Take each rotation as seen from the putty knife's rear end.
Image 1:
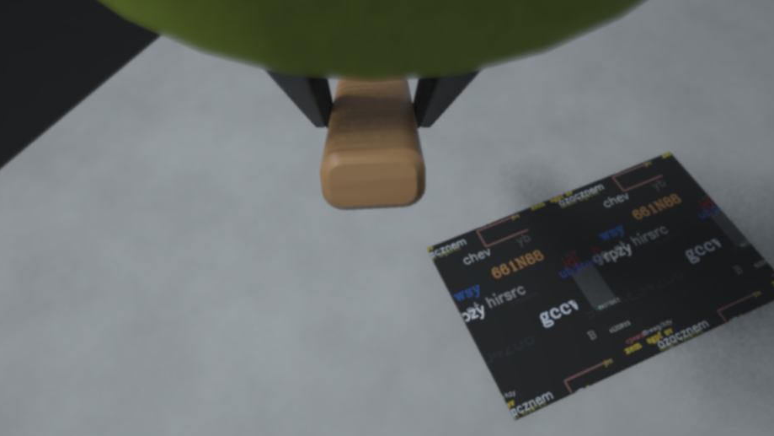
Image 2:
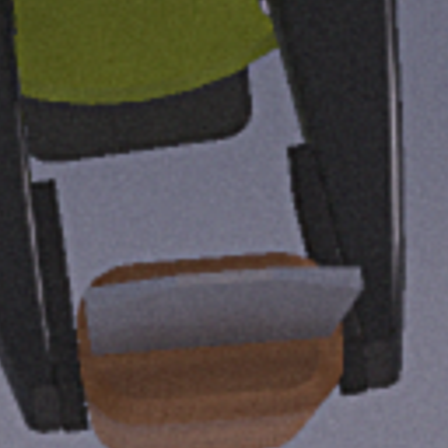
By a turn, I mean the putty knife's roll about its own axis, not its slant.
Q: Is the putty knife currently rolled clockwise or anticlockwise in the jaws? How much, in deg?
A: 3° anticlockwise
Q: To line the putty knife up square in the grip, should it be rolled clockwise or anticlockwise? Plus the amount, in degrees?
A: 3° clockwise
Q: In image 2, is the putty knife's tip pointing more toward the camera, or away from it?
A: Toward
